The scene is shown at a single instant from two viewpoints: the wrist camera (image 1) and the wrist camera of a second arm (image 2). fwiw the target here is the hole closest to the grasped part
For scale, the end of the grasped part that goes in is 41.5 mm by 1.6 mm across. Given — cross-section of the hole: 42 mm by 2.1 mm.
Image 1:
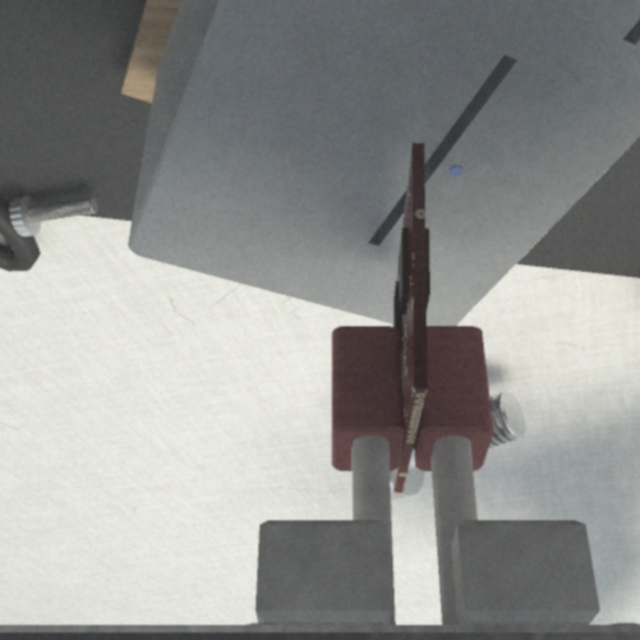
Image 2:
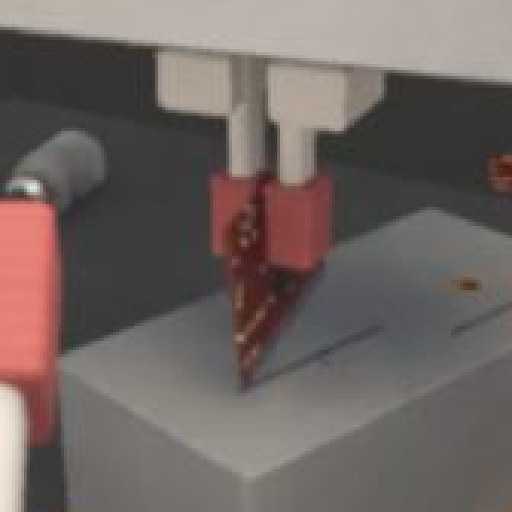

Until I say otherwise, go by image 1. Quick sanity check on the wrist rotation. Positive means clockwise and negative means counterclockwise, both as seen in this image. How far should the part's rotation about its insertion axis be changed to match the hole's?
24°
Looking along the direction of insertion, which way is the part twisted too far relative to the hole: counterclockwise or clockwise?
counterclockwise
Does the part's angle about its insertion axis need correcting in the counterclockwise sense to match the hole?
No.
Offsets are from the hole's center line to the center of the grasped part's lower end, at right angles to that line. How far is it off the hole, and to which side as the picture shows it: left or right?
5 mm to the left
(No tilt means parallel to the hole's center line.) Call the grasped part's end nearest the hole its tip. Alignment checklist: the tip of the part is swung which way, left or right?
right
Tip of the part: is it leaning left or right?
Right.
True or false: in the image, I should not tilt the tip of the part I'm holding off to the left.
False
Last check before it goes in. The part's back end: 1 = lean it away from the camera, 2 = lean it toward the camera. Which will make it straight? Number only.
2
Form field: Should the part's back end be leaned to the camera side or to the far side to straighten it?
The back end should be leaned 8° to the camera side.
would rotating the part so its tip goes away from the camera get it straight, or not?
yes
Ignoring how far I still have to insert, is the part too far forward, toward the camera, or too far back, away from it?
It's too far back.
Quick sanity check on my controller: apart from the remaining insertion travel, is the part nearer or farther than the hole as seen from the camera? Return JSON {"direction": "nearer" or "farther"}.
{"direction": "farther"}
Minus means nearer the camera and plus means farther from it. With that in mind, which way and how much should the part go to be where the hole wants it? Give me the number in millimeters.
-5 mm
